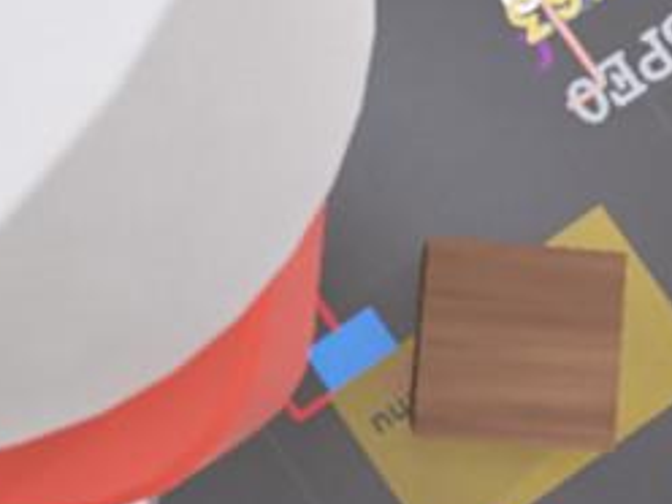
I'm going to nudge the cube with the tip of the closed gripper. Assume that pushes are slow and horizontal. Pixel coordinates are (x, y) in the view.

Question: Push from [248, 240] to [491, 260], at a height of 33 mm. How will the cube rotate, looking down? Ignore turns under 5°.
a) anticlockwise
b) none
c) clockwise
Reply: c
